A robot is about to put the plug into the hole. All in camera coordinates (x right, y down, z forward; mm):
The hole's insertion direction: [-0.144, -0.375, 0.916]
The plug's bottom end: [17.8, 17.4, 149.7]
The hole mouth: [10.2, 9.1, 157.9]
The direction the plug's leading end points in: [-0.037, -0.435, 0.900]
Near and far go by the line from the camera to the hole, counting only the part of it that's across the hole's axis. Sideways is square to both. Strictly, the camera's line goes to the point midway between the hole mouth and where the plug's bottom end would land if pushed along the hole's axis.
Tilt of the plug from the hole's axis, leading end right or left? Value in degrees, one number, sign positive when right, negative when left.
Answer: 7
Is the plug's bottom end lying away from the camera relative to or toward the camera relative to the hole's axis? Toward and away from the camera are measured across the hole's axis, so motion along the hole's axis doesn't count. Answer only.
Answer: Away
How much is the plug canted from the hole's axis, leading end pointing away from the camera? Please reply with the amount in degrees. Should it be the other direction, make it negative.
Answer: -1
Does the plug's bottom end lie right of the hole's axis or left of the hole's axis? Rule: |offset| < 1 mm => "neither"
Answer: Right
